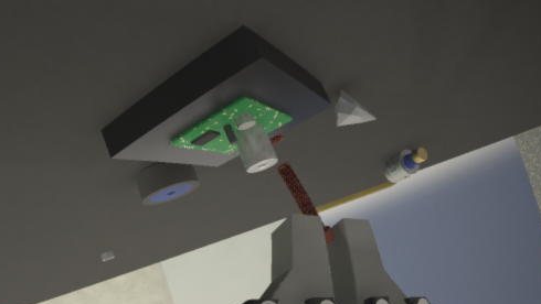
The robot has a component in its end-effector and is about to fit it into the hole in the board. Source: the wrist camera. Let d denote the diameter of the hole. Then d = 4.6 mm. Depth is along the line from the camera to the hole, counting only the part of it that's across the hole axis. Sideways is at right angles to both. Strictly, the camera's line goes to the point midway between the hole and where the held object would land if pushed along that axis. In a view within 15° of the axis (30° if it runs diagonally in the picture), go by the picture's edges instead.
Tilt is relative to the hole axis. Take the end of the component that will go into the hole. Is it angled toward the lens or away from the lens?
Toward the lens
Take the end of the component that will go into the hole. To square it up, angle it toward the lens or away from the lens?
Away from the lens
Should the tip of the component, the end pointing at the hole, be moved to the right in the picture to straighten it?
Yes
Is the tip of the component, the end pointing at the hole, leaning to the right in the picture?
No
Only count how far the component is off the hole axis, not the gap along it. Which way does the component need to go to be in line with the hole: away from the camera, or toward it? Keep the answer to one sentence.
It needs to go away from the camera.
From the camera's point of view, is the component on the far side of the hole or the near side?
The near side
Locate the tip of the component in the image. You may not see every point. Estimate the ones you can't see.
(282, 165)
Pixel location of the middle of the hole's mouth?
(262, 166)
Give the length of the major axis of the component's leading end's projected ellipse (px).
15 px
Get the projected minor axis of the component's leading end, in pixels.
2 px
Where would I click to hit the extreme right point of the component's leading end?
(288, 161)
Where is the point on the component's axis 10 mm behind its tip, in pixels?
(301, 198)
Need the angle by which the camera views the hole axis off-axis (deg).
77.5 deg
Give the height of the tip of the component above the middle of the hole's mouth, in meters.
0.0127 m
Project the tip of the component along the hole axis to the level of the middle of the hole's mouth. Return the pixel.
(263, 122)
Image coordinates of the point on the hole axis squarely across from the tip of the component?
(275, 197)
